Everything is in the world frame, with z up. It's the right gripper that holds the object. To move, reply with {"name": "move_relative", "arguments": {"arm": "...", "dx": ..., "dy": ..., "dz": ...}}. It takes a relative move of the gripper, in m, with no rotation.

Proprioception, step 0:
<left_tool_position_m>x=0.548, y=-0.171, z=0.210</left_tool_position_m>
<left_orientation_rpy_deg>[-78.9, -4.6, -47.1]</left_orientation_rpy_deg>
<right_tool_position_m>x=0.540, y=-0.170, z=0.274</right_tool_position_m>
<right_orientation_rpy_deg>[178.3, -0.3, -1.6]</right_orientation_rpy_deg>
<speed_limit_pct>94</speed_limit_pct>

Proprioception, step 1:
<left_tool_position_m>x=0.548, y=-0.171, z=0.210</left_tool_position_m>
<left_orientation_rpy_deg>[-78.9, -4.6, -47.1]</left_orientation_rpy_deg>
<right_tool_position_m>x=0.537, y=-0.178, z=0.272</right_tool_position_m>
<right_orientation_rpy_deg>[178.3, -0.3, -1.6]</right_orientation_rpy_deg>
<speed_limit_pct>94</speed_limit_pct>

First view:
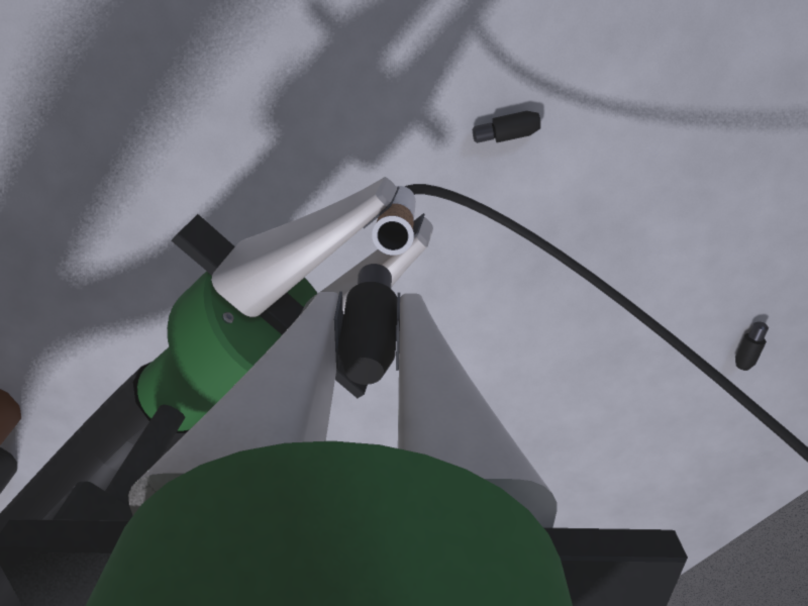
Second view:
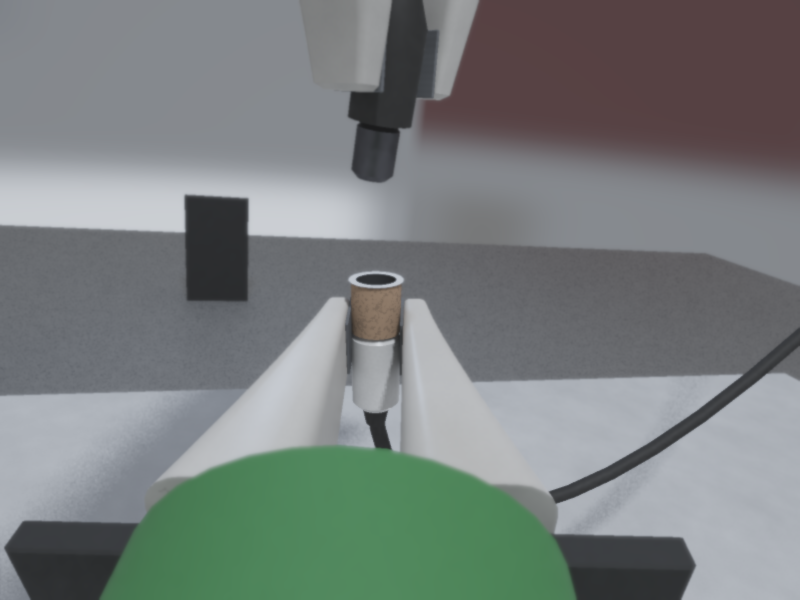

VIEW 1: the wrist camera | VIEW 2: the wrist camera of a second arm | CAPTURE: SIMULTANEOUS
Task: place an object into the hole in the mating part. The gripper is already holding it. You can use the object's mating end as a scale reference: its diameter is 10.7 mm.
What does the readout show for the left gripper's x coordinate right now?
0.548 m
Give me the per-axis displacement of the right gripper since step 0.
x=-0.003, y=-0.008, z=-0.002
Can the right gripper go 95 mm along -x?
{"name": "move_relative", "arguments": {"arm": "right", "dx": -0.095, "dy": 0.000, "dz": 0.000}}
